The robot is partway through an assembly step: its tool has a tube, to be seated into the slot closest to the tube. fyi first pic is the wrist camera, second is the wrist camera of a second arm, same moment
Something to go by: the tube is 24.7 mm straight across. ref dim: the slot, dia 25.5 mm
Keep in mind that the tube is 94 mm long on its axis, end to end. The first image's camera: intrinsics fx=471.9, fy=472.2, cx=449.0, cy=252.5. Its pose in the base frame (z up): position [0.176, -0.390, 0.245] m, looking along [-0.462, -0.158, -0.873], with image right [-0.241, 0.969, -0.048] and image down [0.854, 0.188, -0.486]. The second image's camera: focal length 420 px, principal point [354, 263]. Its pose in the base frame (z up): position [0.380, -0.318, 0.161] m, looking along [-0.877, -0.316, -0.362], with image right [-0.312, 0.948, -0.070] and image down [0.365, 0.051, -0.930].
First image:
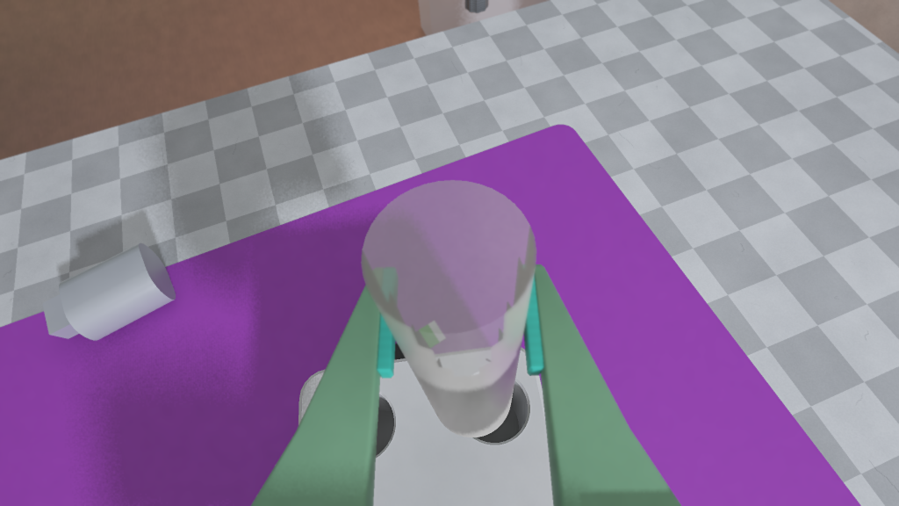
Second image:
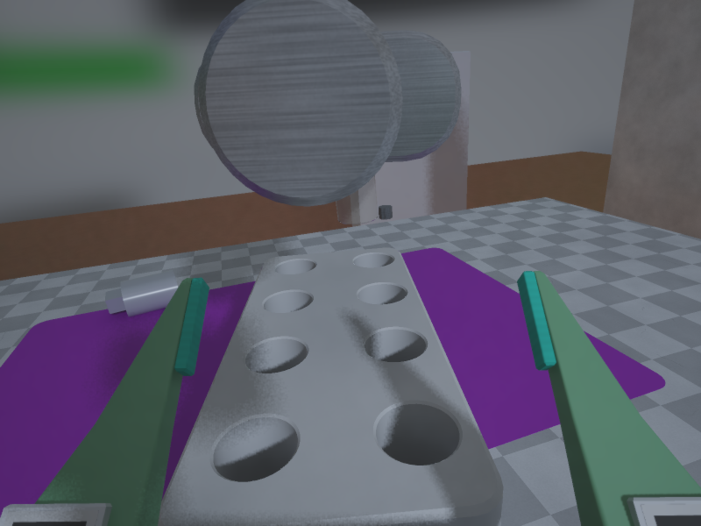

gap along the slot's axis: 28 mm
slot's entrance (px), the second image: [373, 259]
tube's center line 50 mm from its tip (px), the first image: [463, 347]
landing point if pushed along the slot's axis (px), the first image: [472, 413]
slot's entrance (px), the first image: [493, 405]
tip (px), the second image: [358, 219]
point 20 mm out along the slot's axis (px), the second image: [371, 229]
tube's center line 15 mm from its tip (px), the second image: [355, 195]
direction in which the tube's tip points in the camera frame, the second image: [0.10, 0.93, 0.36]

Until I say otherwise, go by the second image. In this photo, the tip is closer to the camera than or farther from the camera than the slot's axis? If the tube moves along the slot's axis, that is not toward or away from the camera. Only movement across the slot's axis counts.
closer

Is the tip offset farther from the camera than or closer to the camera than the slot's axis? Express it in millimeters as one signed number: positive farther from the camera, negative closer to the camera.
-2
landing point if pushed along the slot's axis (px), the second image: [361, 261]
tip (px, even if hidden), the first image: [471, 396]
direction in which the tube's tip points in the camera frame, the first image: [0.08, 0.48, 0.87]
